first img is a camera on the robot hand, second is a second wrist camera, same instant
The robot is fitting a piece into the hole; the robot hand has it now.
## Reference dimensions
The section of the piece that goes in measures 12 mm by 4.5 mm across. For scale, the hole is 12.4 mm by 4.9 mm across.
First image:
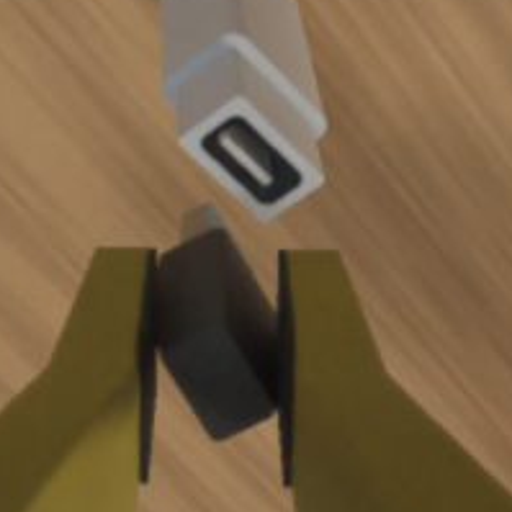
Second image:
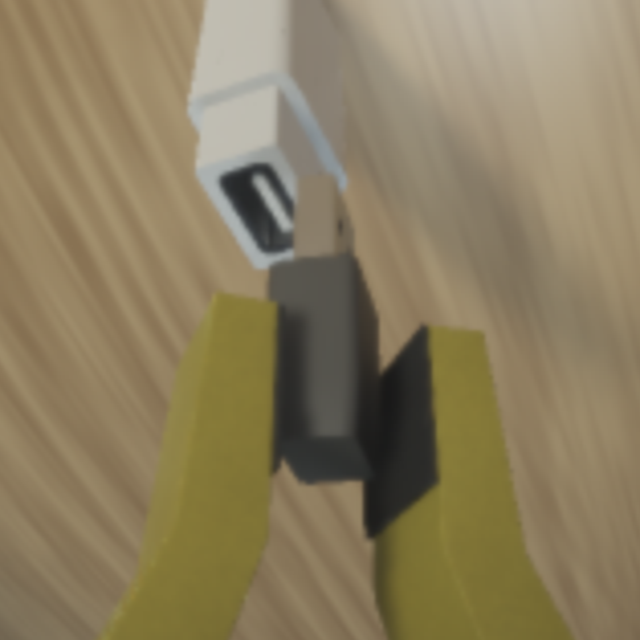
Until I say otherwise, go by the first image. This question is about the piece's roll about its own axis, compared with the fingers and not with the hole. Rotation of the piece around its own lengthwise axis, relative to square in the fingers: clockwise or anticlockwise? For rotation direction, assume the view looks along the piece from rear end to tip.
anticlockwise

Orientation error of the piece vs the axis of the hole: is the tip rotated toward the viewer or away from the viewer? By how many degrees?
14 deg away

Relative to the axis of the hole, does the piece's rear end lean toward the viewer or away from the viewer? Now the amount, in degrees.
14 deg toward

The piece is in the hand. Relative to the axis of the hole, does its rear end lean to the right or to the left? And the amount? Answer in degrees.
2 deg left

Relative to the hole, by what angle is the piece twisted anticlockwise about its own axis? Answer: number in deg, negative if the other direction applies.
-11

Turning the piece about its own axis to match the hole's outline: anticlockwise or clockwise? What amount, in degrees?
11 deg anticlockwise

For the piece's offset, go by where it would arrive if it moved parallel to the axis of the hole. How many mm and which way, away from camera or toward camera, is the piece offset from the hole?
7.9 mm away from the camera.

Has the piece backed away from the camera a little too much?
Yes
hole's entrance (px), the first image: [252, 161]
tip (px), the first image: [218, 243]
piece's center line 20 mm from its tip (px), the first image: [218, 321]
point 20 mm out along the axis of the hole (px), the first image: [265, 260]
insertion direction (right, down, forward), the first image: [-0.02, -0.46, 0.89]
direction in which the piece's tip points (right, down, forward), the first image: [0.04, -0.24, 0.97]
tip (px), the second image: [325, 203]
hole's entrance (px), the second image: [266, 210]
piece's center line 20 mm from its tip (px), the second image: [325, 352]
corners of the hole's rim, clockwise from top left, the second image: [226, 180], [263, 168], [304, 238], [269, 248]
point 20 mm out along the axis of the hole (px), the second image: [261, 324]
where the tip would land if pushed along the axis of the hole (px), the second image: [324, 169]
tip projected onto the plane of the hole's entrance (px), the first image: [215, 212]

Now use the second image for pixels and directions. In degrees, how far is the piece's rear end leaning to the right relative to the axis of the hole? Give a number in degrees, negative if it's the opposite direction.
-1

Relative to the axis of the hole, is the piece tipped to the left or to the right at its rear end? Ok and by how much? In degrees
1 deg left
